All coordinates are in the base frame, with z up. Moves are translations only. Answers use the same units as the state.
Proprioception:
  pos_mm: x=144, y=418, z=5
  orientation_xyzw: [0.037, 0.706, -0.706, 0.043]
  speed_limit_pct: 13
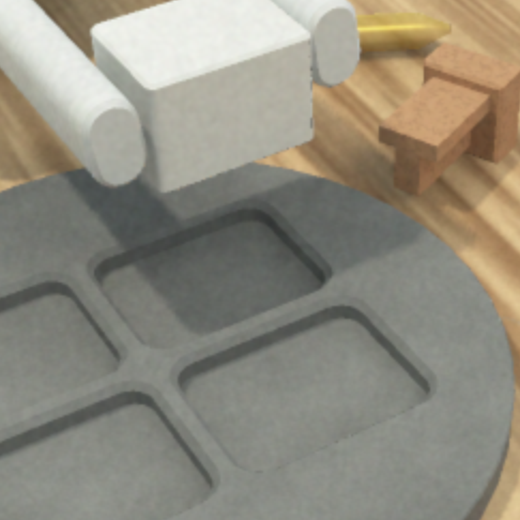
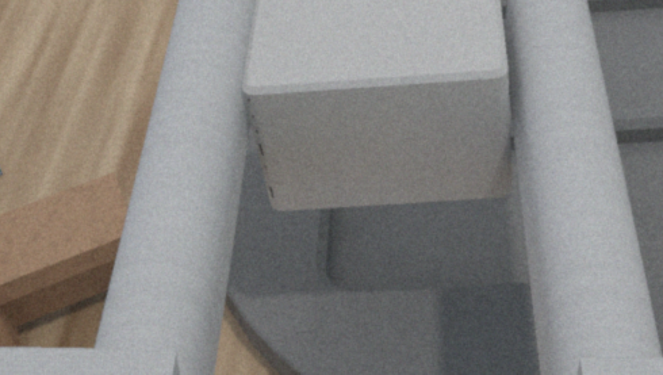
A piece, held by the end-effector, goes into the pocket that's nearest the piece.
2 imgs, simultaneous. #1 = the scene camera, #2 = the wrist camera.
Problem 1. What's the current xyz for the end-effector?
x=144, y=418, z=5
